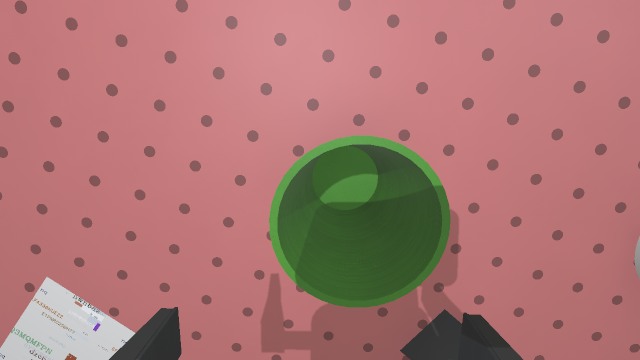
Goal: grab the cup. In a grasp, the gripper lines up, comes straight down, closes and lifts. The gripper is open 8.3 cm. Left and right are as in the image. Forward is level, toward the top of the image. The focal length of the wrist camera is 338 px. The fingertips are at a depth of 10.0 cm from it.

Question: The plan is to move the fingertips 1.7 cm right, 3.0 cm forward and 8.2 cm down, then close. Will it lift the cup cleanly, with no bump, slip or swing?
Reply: Yes

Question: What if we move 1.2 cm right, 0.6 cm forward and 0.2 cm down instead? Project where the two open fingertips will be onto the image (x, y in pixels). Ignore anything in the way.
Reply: [219, 309] and [499, 314]

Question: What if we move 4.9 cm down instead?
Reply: [226, 258] and [416, 262]

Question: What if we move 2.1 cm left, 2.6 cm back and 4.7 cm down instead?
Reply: [182, 313] and [367, 317]
